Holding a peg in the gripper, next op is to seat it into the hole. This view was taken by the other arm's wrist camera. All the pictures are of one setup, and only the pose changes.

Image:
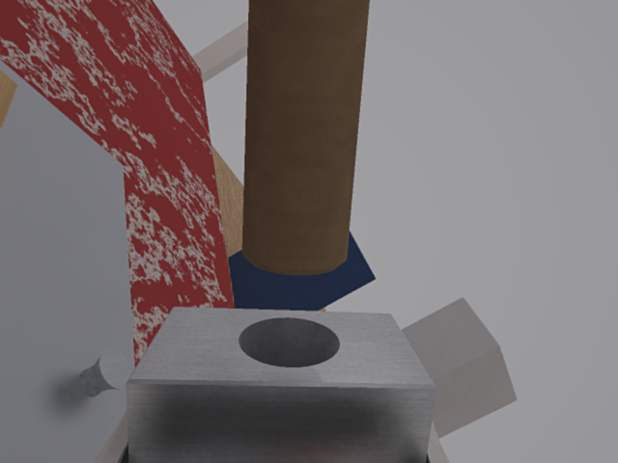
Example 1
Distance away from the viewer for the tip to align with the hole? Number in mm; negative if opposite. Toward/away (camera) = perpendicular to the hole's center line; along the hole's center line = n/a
0.0
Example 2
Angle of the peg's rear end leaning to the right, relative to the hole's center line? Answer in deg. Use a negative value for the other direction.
0
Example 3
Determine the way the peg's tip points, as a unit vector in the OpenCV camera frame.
[-0.06, 0.97, 0.23]
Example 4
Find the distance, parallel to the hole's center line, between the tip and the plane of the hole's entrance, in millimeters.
19.1 mm

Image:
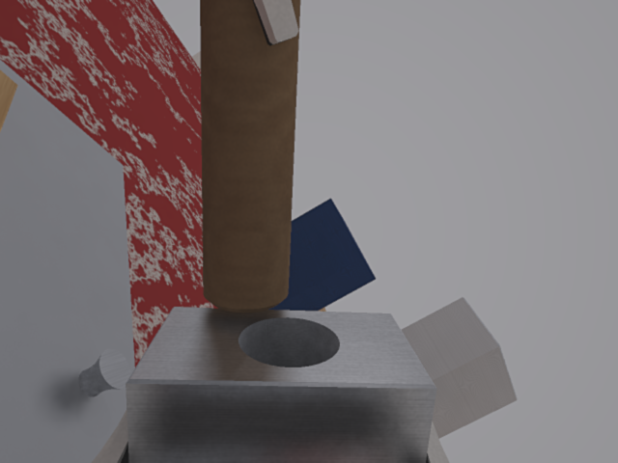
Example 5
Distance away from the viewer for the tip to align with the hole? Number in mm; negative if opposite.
-20.0
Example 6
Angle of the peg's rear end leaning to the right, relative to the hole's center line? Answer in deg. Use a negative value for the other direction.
-1
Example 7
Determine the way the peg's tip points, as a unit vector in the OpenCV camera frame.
[-0.05, 0.97, 0.24]
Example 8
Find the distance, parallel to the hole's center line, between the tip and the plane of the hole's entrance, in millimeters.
1.8 mm

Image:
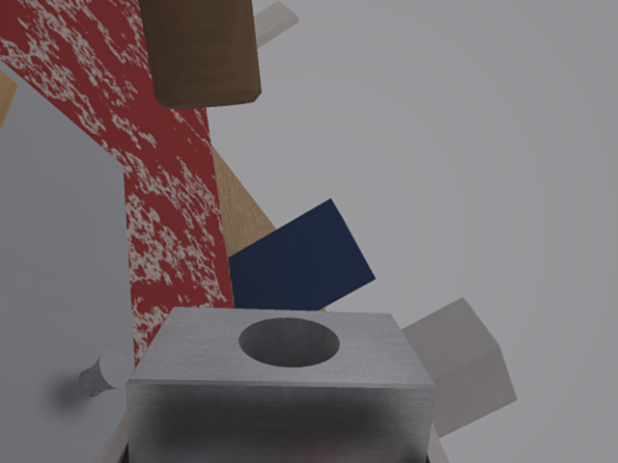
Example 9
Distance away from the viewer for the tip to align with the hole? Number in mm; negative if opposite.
-11.1
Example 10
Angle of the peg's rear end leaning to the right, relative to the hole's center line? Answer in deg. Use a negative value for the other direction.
-9
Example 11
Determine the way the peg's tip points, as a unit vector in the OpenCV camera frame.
[0.08, 0.96, 0.26]
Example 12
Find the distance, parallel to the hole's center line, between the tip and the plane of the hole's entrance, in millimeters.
51.4 mm

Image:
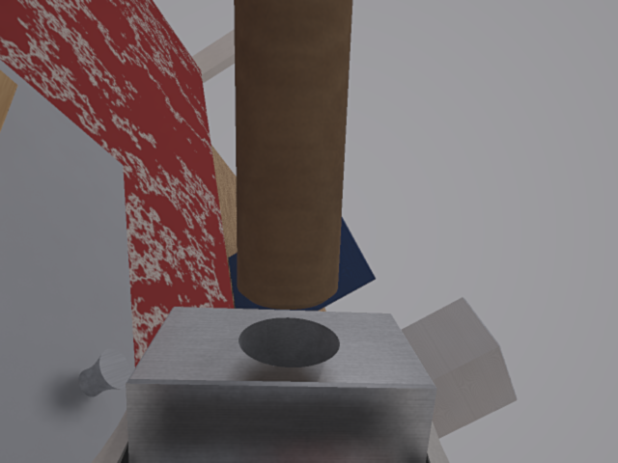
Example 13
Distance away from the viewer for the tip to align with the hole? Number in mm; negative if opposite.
-2.4
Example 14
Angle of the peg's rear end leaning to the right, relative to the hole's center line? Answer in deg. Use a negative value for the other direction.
-2
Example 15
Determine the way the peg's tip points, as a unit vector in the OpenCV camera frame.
[-0.03, 0.97, 0.24]
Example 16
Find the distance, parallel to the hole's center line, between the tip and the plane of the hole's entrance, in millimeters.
10.8 mm

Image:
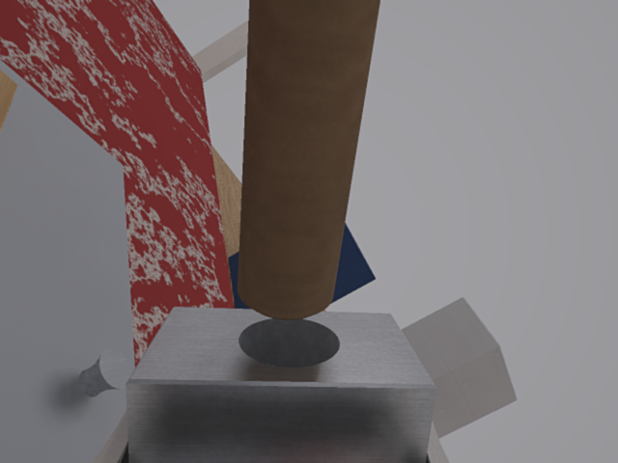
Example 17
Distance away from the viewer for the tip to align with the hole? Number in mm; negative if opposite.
-6.4
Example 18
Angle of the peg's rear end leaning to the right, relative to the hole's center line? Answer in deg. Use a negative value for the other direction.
2
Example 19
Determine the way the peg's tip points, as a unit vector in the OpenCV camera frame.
[-0.11, 0.90, 0.42]
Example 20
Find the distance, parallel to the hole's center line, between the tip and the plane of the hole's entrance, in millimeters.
8.3 mm

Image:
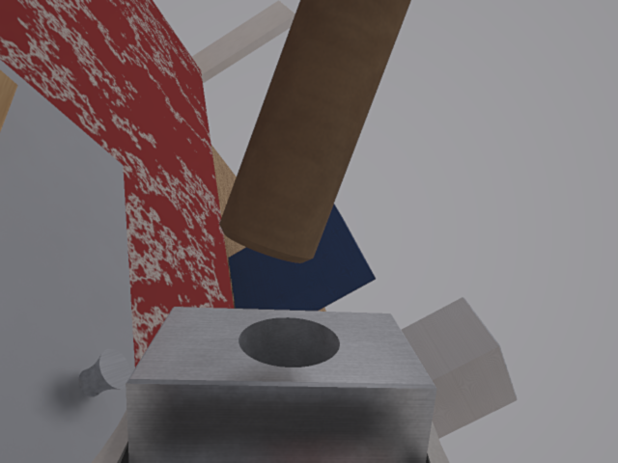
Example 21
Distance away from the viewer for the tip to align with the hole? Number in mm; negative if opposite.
-5.6
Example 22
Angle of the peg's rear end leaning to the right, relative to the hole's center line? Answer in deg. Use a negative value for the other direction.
18
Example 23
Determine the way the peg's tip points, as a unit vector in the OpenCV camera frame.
[-0.35, 0.93, 0.07]
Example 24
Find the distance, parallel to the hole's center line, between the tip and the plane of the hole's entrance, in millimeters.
20.3 mm

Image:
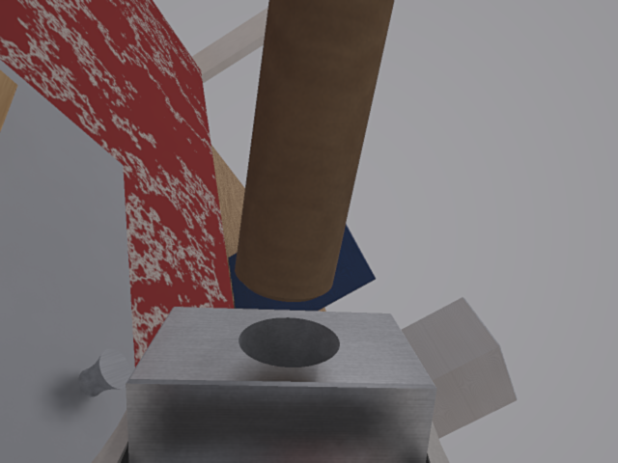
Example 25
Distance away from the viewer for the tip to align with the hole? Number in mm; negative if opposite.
-4.6
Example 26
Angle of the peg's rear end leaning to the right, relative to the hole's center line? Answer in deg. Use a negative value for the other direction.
6
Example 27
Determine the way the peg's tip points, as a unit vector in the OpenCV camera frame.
[-0.17, 0.93, 0.33]
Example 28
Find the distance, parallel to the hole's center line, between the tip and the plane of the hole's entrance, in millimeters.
12.7 mm

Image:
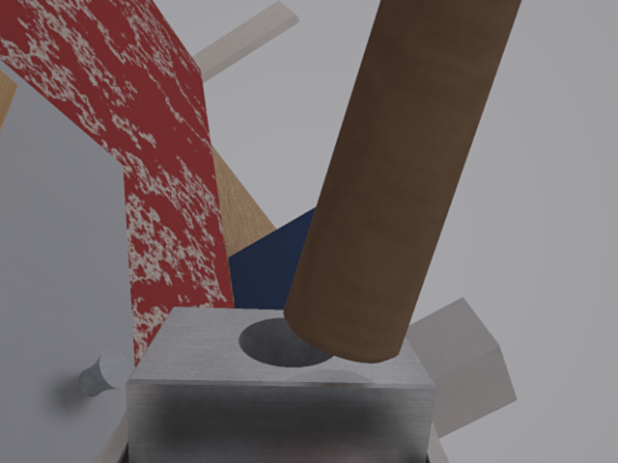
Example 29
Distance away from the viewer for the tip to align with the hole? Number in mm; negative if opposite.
14.8
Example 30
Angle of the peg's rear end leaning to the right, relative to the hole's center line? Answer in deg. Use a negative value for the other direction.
13
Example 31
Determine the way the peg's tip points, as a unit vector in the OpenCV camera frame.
[-0.30, 0.95, 0.10]
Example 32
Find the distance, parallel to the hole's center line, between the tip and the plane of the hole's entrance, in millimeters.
9.2 mm
